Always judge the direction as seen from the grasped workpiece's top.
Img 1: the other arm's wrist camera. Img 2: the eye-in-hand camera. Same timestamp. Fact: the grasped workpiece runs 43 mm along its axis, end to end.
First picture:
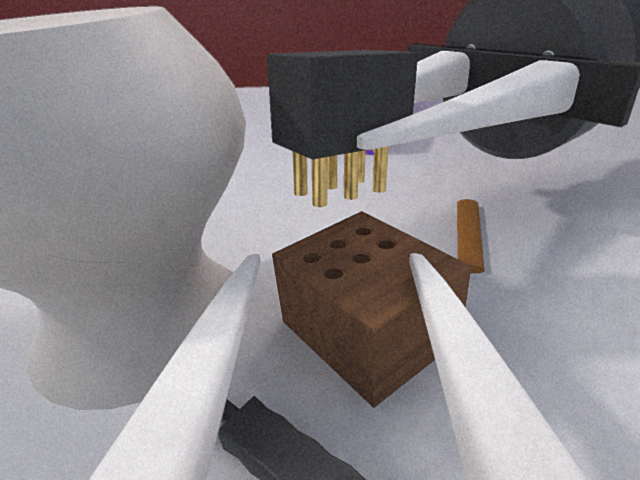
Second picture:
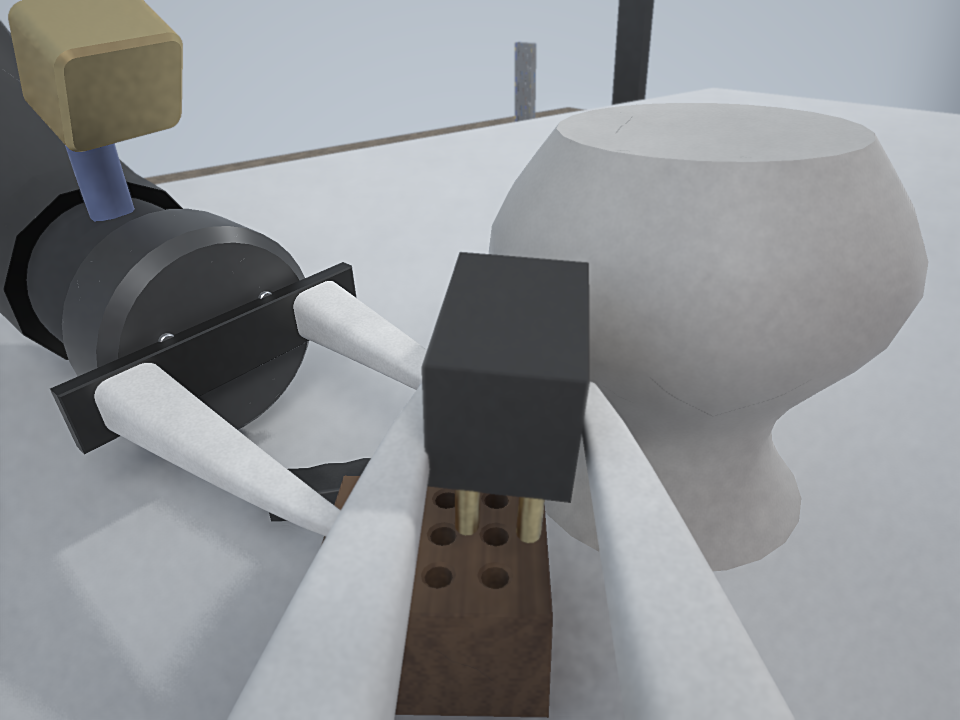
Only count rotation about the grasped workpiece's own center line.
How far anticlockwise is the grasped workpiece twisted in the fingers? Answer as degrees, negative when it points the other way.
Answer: -6
